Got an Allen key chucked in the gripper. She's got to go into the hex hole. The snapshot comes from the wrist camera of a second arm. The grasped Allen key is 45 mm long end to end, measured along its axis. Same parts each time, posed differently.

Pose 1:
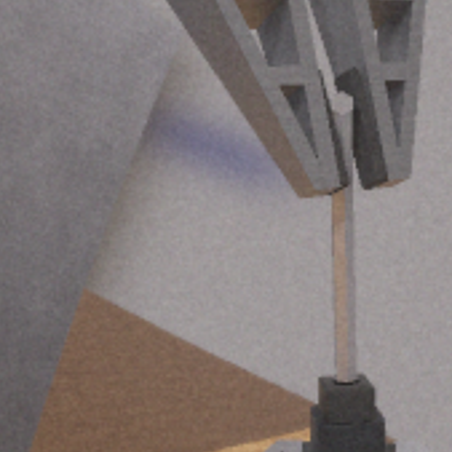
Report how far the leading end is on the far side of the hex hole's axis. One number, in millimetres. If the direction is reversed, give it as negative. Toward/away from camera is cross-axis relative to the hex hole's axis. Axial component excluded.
0.0
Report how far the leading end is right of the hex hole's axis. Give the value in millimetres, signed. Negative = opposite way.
0.0
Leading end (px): (346, 380)
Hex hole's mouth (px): (346, 381)
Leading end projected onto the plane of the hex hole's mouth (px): (346, 381)
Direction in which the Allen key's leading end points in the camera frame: [0.02, 1.00, 0.09]

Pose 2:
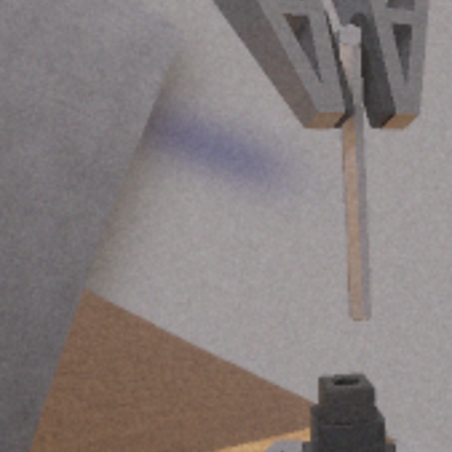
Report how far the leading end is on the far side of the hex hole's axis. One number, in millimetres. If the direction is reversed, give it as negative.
-0.6
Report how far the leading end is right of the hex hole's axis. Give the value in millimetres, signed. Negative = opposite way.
2.4
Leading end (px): (360, 318)
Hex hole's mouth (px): (346, 381)
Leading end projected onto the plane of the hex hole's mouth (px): (361, 381)
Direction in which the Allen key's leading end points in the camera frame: [0.05, 0.99, 0.13]

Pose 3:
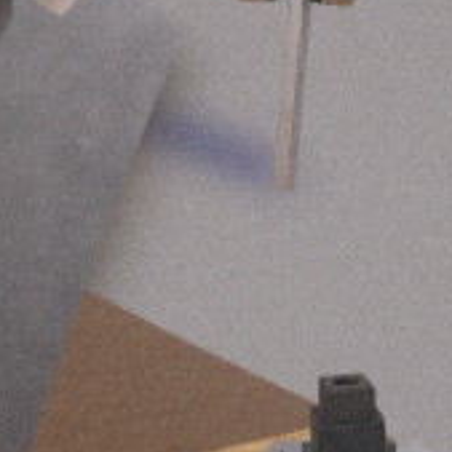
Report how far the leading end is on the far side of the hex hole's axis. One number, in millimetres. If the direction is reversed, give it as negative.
3.6
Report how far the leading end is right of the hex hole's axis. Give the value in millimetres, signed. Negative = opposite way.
-8.8
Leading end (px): (284, 189)
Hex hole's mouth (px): (346, 381)
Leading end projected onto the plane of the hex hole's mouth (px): (290, 376)
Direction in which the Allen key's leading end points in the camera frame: [-0.09, 0.98, 0.16]

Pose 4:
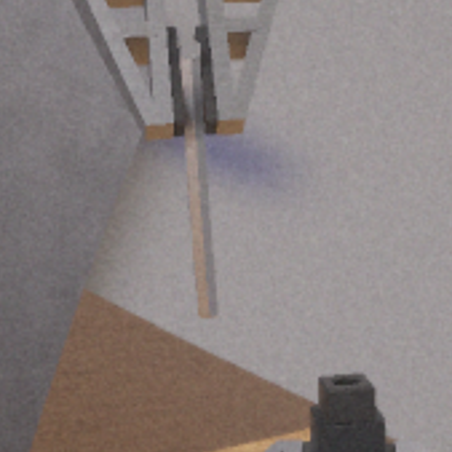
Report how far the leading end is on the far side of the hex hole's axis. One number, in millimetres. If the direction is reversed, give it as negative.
6.5
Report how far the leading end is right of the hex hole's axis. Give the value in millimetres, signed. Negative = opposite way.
-21.5
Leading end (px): (208, 316)
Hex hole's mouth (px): (346, 381)
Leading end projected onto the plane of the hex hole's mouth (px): (211, 374)
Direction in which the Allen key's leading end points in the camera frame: [0.06, 0.99, 0.08]

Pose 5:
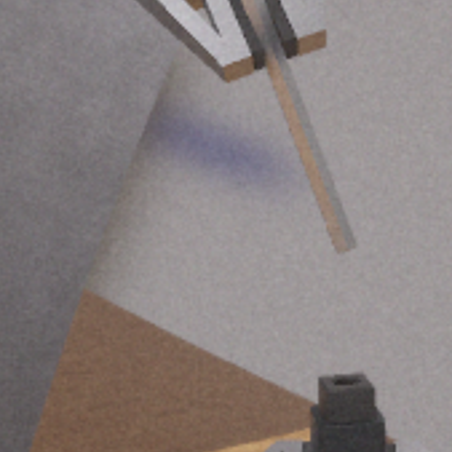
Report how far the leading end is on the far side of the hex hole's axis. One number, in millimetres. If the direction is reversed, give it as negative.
-3.6
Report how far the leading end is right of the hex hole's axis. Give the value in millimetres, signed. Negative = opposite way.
0.6
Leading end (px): (346, 249)
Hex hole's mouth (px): (346, 381)
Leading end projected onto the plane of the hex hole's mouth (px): (349, 387)
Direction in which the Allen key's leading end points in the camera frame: [0.35, 0.93, 0.14]

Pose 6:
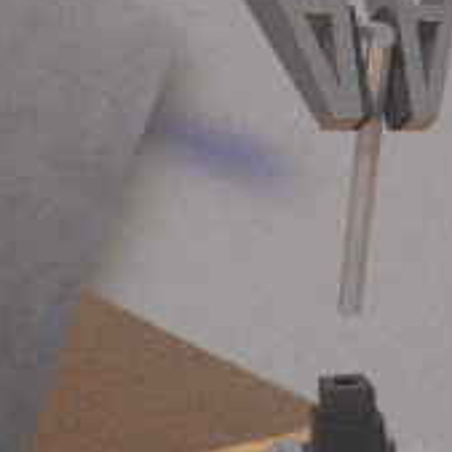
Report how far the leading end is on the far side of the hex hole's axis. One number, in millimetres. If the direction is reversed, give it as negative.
1.2
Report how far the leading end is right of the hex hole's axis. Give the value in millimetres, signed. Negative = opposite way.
0.7
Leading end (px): (348, 313)
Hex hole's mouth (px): (346, 381)
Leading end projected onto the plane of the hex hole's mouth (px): (350, 378)
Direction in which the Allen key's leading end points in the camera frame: [-0.10, 0.96, 0.27]

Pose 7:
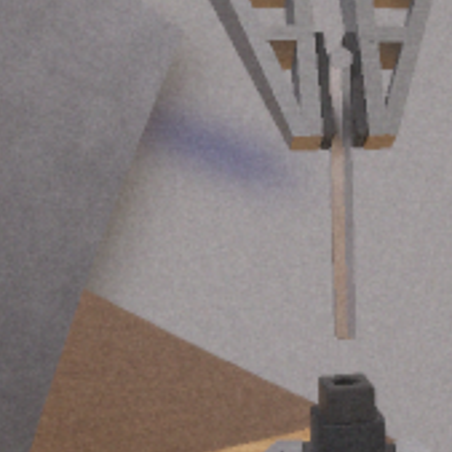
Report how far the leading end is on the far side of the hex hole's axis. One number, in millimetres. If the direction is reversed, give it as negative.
0.0
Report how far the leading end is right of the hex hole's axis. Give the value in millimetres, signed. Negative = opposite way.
0.0
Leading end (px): (345, 337)
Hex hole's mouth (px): (346, 381)
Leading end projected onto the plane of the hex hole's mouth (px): (346, 381)
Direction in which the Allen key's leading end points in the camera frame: [0.02, 1.00, 0.08]

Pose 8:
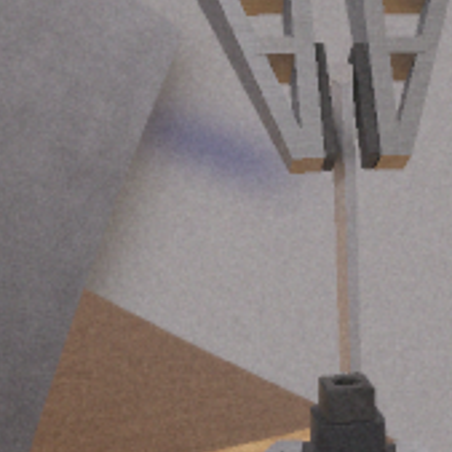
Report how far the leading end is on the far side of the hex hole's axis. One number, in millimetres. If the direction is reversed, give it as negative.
-8.2
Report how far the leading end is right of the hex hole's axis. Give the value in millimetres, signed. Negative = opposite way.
0.7
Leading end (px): (350, 371)
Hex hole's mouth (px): (346, 381)
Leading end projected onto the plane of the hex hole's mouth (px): (350, 396)
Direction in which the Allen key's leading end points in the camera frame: [0.03, 0.99, 0.10]
